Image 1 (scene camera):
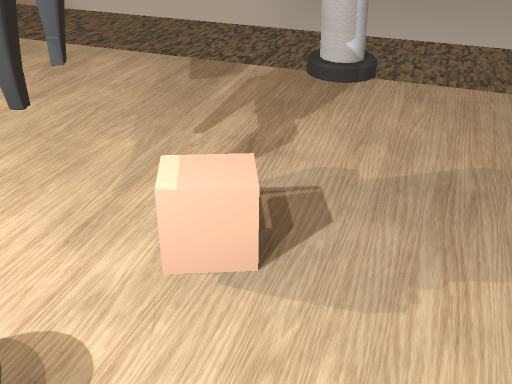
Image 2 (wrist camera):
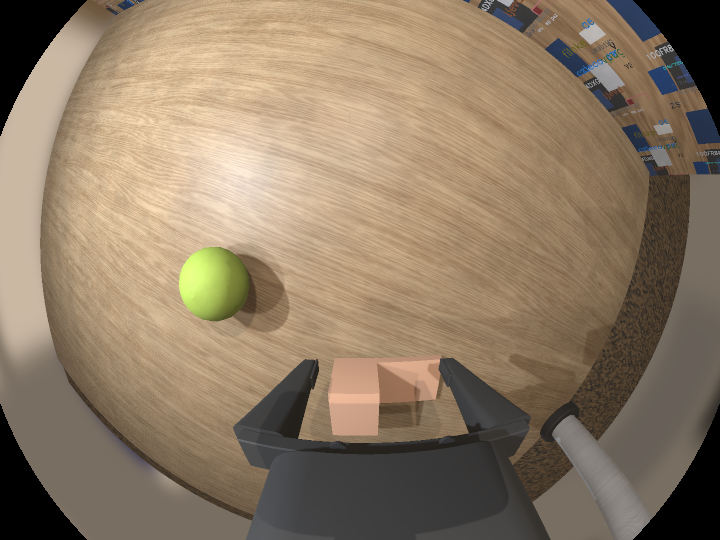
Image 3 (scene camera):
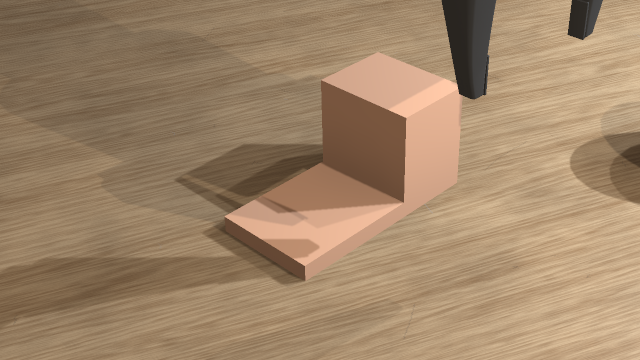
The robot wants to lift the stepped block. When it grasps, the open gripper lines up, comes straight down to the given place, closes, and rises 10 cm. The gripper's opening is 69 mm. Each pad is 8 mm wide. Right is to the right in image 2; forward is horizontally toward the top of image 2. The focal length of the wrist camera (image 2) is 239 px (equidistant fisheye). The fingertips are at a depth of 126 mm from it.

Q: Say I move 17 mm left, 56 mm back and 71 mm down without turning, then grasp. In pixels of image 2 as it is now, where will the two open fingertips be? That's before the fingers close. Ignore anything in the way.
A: [318, 371] and [392, 372]

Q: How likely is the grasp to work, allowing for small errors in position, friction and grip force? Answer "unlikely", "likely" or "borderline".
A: unlikely
